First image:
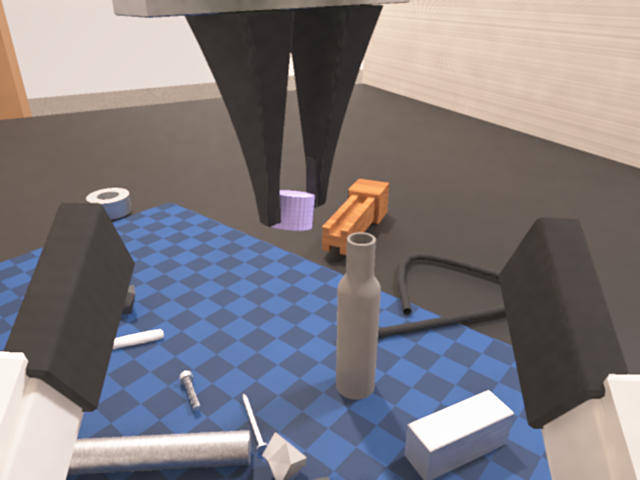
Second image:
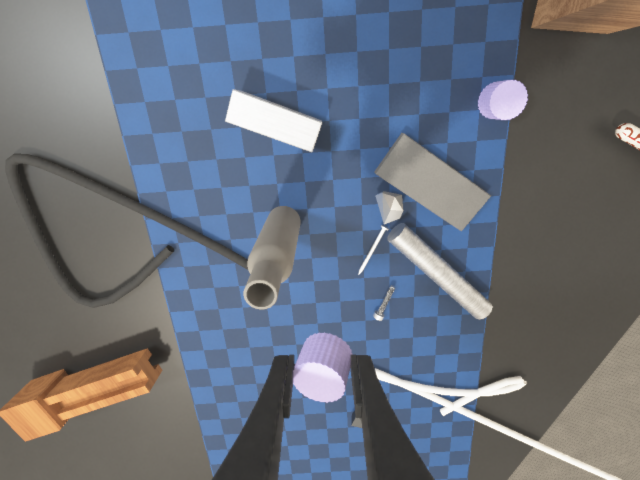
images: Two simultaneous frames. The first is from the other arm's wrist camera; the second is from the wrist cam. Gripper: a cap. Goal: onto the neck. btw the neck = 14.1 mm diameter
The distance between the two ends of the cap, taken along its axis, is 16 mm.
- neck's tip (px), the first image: [361, 238]
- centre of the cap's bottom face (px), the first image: [289, 225]
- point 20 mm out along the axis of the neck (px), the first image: [362, 201]
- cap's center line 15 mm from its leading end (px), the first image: [292, 194]
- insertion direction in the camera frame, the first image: [0.01, 0.89, 0.46]
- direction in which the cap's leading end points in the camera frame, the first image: [-0.09, 0.97, 0.21]
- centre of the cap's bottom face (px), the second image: [327, 352]
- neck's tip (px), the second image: [260, 295]
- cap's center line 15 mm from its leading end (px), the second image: [318, 381]
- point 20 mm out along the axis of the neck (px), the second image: [251, 323]
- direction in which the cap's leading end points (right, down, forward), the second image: [0.25, -0.45, 0.86]
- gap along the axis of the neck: 10 mm
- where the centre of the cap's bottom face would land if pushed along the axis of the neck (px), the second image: [327, 337]
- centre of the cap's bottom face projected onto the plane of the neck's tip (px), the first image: [290, 243]
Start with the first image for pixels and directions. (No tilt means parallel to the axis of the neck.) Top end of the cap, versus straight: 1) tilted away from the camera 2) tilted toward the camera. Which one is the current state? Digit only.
1
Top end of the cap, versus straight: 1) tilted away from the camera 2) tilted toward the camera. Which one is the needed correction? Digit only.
2
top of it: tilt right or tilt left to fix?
left
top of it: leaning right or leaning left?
right
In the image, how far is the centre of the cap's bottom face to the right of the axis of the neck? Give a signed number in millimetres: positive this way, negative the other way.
-35
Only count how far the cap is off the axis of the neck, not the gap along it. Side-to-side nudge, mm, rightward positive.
35 mm
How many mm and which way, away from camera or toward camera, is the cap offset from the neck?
6 mm toward the camera.
